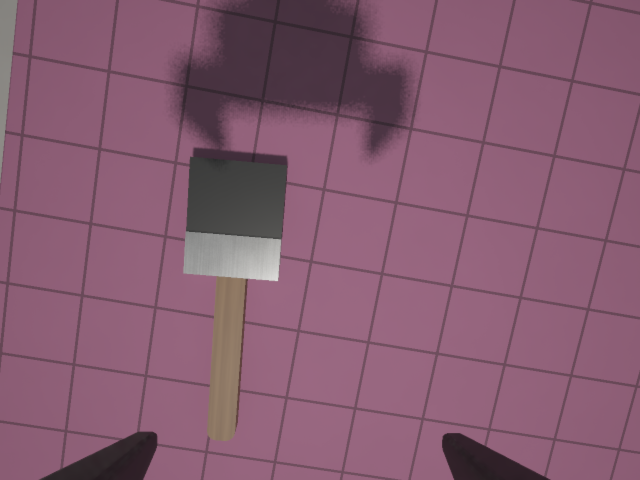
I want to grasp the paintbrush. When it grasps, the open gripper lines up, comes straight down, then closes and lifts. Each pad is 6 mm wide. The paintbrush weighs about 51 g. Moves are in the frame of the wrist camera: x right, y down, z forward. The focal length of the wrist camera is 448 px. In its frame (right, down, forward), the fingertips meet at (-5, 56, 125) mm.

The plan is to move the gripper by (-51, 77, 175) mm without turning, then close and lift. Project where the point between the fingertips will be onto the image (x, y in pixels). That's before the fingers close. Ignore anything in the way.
(235, 437)

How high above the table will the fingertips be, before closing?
3 mm

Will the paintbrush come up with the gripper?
No
